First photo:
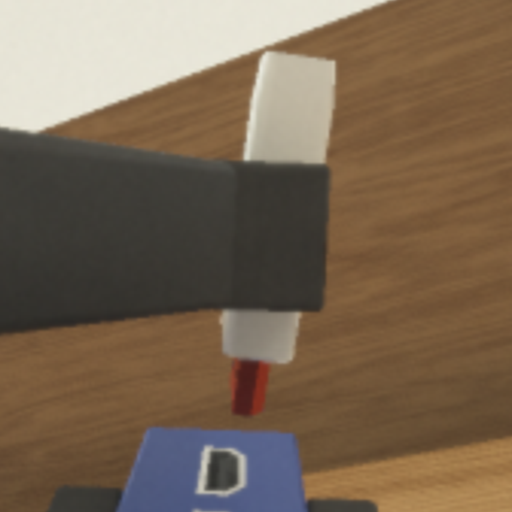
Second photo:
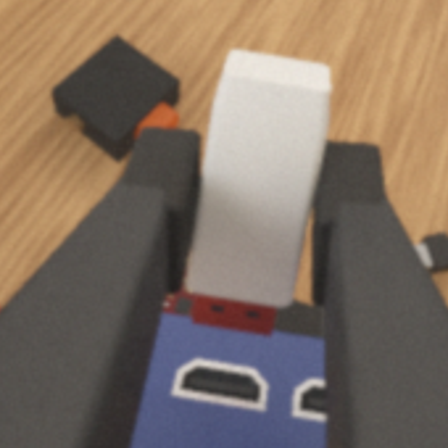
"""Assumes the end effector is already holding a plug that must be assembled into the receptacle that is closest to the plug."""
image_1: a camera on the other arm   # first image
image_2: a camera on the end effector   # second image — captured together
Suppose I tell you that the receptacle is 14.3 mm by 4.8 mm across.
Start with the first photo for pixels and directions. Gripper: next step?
Swing the plug's back end 6° left and 3° away from the camera, pivoting on its tip. Twist it 3° clockwise, as seen from its back end. Shift the plug 3 mm left and 1 mm away from the camera. Then guide it straight in.
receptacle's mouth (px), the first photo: (223, 470)
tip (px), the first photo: (245, 397)
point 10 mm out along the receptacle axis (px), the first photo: (225, 407)
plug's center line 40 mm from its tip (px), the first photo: (286, 129)
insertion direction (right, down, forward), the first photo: [-0.04, 0.99, 0.14]
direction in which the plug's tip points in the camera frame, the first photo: [-0.14, 0.97, 0.19]
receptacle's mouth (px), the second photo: (221, 383)
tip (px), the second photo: (233, 320)
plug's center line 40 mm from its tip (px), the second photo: (269, 122)
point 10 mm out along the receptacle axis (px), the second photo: (225, 343)
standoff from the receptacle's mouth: 12 mm
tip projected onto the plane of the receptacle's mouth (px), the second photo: (228, 367)
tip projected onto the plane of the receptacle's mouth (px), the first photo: (242, 472)
